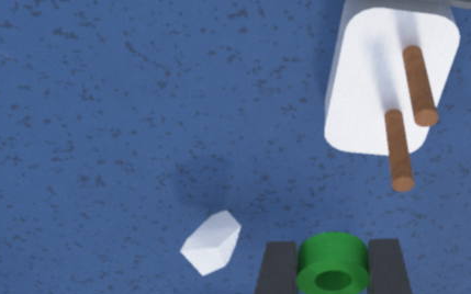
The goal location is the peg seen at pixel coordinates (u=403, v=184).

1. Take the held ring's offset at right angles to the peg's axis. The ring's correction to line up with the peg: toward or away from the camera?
Away
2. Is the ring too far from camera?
No
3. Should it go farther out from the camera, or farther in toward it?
Farther out from the camera, 33 mm.
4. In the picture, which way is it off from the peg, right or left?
left
